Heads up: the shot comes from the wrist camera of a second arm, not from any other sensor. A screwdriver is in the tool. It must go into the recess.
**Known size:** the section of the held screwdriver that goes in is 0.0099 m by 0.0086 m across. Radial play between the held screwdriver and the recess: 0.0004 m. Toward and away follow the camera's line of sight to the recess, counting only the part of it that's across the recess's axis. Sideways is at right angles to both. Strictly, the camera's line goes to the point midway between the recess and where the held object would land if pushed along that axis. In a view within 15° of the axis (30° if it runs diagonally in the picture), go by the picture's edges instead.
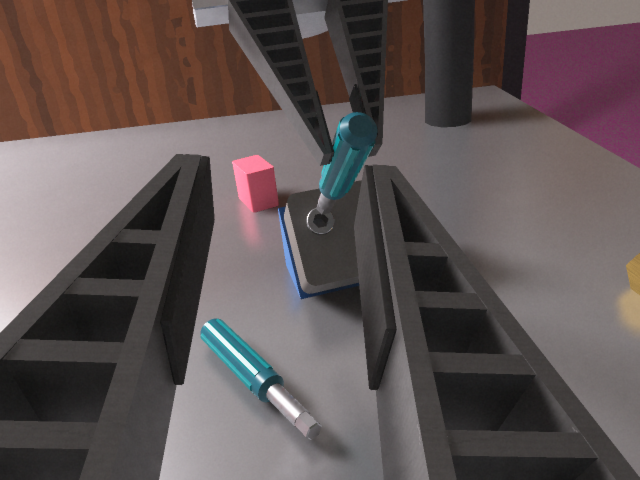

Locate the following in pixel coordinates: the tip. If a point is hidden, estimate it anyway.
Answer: [323, 207]

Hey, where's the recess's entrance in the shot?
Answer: [320, 220]

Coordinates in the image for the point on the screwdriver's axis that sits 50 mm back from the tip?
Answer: [336, 178]

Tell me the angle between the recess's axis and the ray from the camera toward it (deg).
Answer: 19°

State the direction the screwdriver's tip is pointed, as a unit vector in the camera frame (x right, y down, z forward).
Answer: [-0.13, 0.26, 0.96]

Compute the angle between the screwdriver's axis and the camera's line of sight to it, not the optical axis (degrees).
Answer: 20°

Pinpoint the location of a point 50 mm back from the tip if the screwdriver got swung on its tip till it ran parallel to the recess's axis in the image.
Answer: [336, 178]

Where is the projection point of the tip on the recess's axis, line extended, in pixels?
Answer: [324, 211]

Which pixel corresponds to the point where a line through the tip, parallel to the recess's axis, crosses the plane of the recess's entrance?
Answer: [319, 216]

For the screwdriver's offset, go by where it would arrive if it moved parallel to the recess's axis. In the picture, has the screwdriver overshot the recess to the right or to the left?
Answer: It has overshot to the left.

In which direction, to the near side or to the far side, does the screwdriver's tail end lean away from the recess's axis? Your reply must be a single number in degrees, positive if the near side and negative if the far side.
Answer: 0

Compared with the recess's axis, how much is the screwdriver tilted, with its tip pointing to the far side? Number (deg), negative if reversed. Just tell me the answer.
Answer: 0

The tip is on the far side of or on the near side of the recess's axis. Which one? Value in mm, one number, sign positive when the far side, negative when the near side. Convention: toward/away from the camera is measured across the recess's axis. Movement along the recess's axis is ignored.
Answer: 2

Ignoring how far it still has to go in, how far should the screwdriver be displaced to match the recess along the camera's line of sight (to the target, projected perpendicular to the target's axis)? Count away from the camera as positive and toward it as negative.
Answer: -2 mm

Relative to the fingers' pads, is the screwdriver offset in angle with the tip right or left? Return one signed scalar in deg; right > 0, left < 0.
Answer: 0
